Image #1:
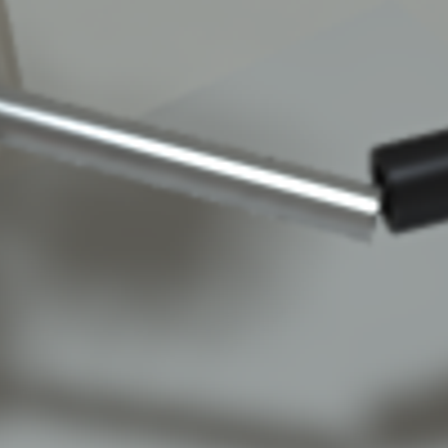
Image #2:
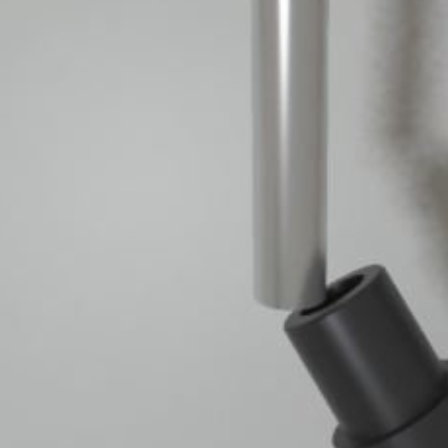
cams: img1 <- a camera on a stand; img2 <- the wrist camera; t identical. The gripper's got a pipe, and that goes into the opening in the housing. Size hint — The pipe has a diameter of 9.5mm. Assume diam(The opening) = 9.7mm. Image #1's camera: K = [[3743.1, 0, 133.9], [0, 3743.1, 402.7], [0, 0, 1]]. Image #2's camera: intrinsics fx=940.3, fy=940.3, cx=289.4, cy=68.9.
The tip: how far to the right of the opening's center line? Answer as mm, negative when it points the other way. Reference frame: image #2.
-4.7
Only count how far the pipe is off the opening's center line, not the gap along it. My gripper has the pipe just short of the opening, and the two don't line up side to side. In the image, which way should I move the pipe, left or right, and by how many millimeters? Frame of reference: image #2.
Right, 4.7 mm
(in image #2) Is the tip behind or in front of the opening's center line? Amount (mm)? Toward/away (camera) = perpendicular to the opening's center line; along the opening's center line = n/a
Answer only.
1.2 mm behind
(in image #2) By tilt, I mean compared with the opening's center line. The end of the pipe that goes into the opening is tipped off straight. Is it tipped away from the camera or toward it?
away
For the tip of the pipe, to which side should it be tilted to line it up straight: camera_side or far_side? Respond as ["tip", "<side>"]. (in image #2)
["tip", "camera_side"]
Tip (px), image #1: (376, 215)
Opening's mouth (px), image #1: (382, 191)
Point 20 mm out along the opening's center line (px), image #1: (268, 220)
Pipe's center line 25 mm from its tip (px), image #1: (231, 176)
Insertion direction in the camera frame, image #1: [0.96, -0.25, 0.13]
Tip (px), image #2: (289, 294)
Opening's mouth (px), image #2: (332, 294)
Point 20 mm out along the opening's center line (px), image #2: (253, 161)
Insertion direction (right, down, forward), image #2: [0.51, 0.86, -0.02]
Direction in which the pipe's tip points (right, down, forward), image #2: [0.00, 0.98, 0.19]
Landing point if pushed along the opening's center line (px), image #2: (300, 312)
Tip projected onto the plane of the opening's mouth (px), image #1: (391, 211)
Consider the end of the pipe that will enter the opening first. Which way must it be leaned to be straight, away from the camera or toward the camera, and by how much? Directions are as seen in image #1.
Away from the camera, 16.5°
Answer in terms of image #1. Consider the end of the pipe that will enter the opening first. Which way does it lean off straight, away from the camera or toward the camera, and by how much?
Toward the camera, 16.5°
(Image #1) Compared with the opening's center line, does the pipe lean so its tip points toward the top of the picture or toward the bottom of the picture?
Down
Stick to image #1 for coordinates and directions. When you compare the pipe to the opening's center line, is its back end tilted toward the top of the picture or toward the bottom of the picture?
Up
